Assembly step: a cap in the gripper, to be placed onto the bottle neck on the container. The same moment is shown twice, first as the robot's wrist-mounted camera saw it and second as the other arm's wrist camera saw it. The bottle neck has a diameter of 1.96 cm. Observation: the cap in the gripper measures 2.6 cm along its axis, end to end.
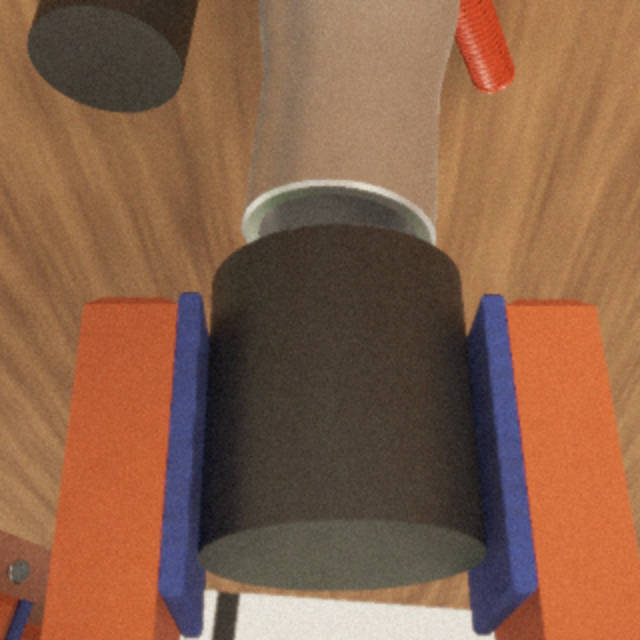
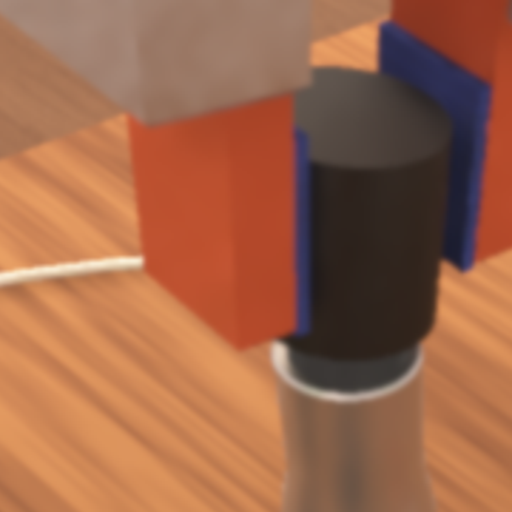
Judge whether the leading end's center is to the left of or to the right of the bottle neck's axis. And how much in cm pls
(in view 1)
Right, 0.03 cm
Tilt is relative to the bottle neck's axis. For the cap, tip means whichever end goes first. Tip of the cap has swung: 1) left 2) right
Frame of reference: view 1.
1
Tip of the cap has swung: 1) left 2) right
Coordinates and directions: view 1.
1
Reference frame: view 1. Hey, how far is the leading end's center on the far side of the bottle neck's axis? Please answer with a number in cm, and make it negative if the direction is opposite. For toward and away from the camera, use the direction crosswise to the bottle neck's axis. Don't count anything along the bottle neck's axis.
-0.08
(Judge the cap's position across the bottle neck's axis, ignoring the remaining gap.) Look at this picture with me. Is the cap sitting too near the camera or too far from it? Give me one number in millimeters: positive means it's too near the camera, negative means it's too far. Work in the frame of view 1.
+0.8 mm
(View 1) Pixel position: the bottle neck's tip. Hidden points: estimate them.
(337, 240)
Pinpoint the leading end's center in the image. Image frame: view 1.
(336, 288)
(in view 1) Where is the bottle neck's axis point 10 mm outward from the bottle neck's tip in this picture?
(330, 328)
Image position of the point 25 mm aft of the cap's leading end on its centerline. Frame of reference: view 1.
(342, 550)
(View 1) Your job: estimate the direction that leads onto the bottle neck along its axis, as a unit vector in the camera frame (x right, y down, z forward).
[0.07, -0.85, 0.52]
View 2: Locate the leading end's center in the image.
(343, 306)
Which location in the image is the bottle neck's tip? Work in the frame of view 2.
(347, 347)
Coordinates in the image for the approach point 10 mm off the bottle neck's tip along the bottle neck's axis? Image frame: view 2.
(343, 284)
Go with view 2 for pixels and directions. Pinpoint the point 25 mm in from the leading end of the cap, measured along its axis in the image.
(347, 120)
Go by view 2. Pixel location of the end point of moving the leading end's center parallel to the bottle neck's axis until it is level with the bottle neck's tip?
(345, 344)
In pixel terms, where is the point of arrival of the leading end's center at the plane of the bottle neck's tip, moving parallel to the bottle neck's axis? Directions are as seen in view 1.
(341, 236)
